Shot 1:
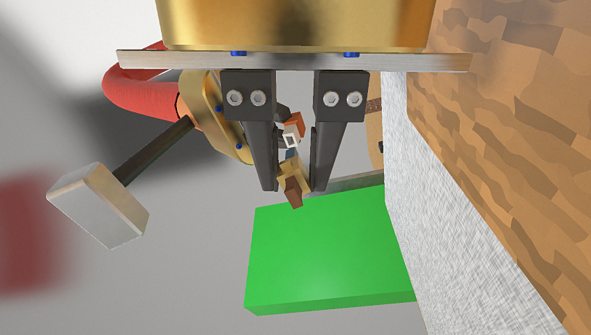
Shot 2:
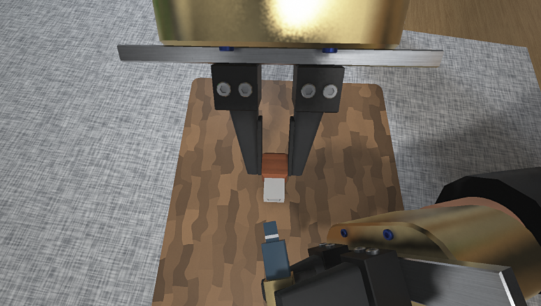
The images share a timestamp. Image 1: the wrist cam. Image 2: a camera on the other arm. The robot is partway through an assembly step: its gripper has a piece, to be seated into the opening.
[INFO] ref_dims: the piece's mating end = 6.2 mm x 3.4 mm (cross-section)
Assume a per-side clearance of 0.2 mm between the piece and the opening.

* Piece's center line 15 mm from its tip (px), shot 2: [275, 255]
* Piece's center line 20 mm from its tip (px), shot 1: [294, 166]
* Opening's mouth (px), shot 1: [290, 140]
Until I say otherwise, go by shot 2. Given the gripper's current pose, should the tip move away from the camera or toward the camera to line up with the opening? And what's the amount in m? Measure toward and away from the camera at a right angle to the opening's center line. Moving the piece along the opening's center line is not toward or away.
Toward, 0.0035 m
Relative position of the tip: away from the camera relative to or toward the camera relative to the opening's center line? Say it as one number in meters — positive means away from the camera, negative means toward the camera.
0.0035
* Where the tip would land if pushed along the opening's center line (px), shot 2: [270, 202]
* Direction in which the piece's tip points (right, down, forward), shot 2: [-0.17, -0.95, 0.26]
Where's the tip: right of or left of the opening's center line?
Left
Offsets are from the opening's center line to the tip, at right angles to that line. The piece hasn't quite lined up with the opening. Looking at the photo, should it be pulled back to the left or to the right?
It should be pulled back to the right.
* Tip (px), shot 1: [294, 151]
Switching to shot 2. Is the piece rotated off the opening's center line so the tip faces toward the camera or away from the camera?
Toward
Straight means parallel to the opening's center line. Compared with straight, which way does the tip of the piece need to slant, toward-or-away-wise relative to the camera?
Away from the camera
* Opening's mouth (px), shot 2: [273, 200]
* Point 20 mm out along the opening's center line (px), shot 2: [272, 244]
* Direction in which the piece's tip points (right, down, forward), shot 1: [0.00, -0.43, 0.90]
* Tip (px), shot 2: [269, 221]
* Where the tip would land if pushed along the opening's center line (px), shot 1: [296, 141]
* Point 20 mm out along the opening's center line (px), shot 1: [283, 161]
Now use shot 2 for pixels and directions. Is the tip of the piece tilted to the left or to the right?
The tip is tilted to the left.
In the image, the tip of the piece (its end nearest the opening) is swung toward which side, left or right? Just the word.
left
